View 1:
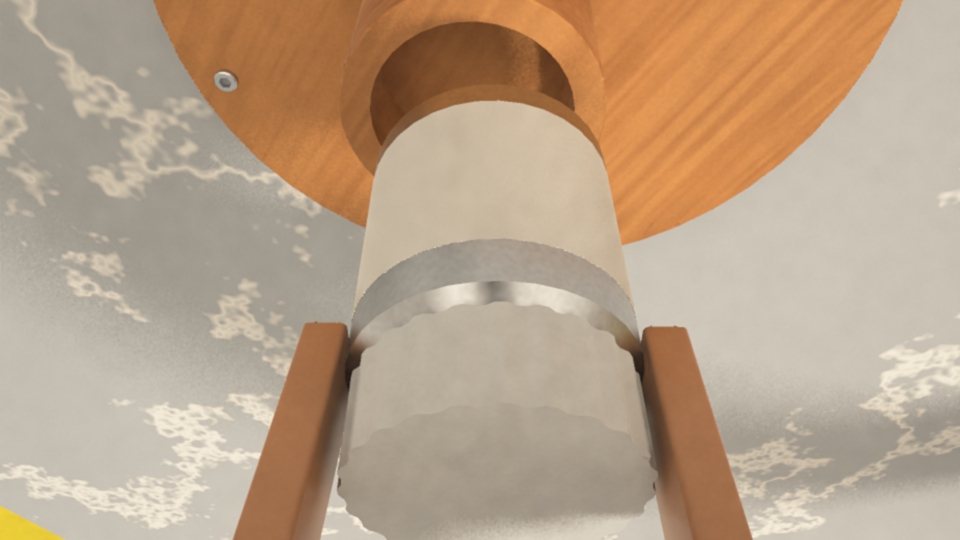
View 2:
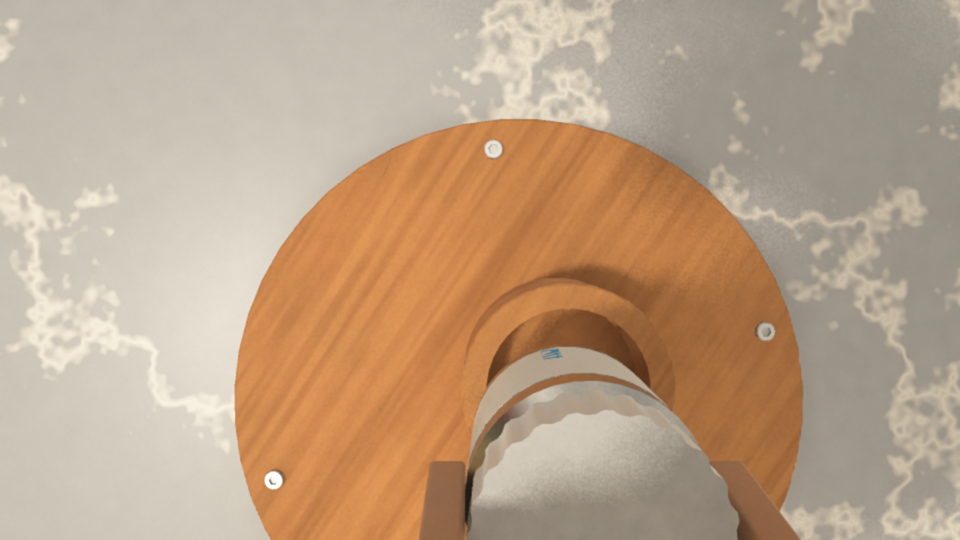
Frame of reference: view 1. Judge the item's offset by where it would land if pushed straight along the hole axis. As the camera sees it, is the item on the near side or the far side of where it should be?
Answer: the near side

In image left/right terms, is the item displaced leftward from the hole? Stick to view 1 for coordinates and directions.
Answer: No

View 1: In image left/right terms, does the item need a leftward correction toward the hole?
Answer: Yes
